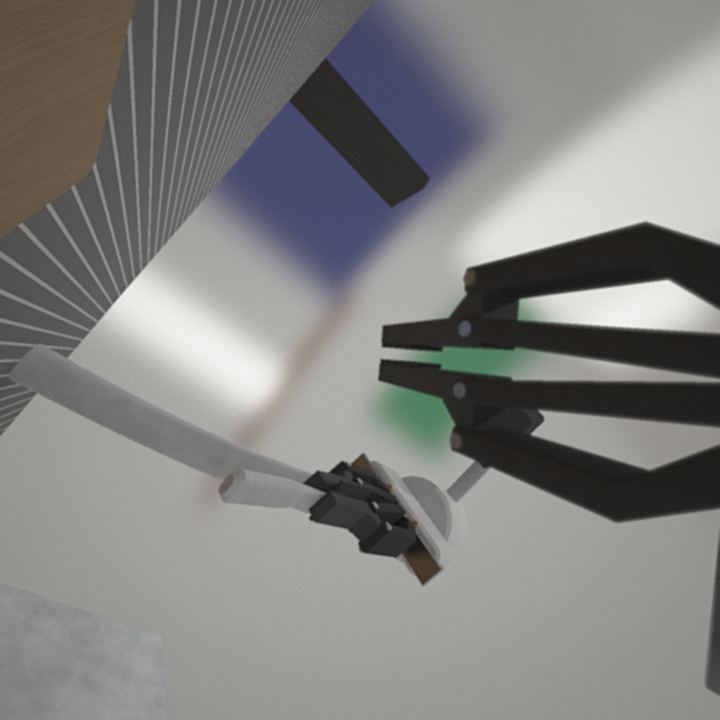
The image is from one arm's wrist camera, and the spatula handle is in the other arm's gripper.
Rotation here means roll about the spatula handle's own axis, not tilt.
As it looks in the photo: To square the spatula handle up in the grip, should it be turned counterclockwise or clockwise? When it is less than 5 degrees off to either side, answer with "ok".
Clockwise
